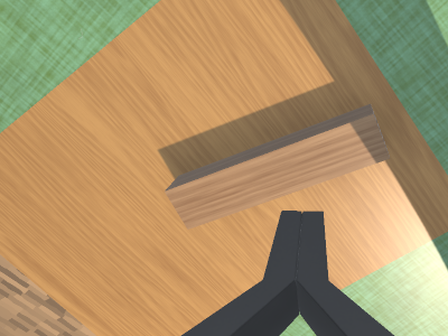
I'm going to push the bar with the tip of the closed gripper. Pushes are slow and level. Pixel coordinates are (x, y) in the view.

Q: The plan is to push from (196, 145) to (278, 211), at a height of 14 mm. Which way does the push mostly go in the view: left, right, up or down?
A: right

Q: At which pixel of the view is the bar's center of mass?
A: (277, 167)

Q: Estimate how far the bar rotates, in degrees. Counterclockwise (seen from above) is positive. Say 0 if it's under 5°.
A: 45
